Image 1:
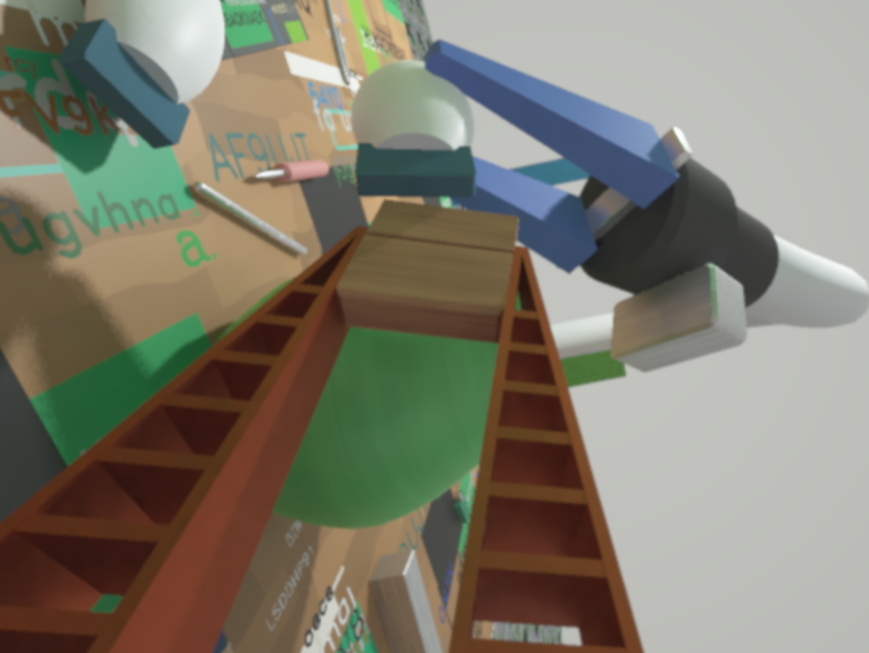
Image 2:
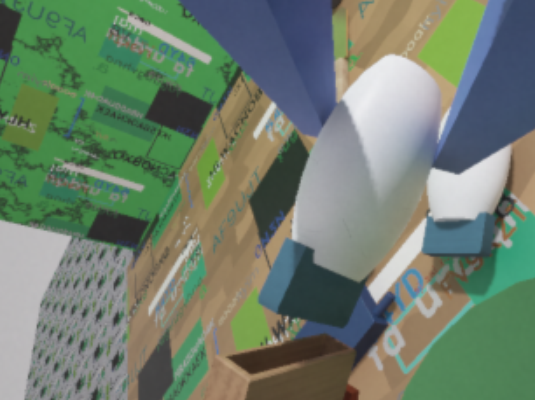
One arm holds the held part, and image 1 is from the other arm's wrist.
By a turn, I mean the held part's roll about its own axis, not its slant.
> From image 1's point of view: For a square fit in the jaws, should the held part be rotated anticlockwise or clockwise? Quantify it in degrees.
Clockwise, 29°
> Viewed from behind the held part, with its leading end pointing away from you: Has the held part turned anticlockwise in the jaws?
No
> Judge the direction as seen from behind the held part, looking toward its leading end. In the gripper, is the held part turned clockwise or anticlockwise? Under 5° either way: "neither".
Clockwise
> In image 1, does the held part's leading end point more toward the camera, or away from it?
Toward
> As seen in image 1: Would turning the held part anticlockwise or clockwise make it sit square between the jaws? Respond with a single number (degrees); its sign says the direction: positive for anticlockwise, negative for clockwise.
-29
